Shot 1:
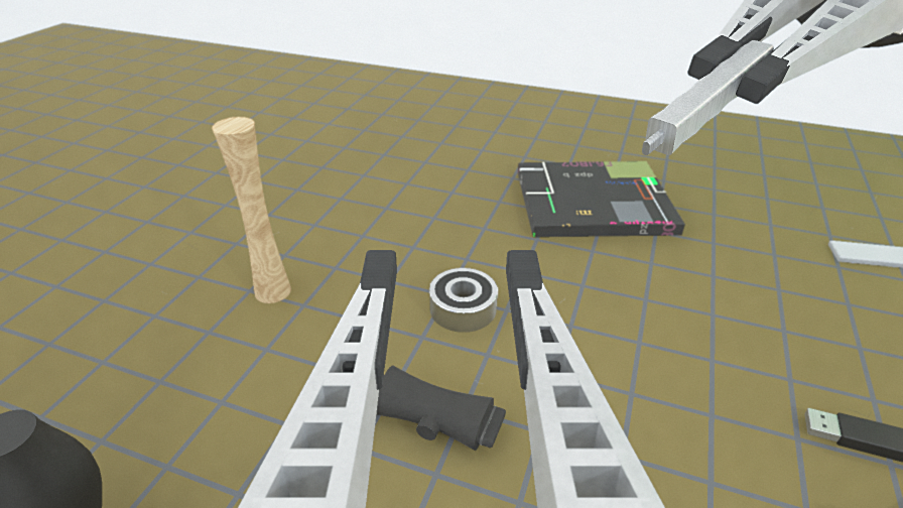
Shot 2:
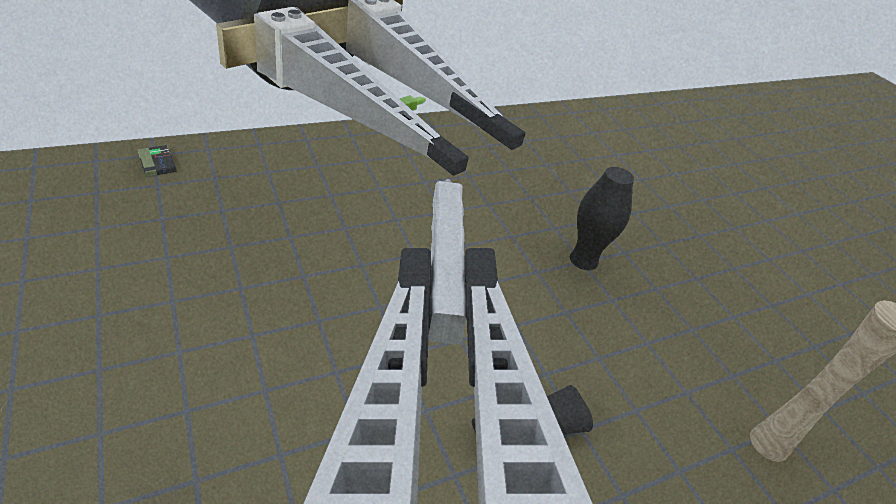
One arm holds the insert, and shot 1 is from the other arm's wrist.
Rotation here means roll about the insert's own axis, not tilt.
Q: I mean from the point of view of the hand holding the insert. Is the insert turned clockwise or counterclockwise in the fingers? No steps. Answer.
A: clockwise
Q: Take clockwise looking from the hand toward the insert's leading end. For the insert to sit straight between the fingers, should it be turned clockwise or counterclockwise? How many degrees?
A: counterclockwise, 8°
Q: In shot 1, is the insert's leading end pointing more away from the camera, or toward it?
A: toward
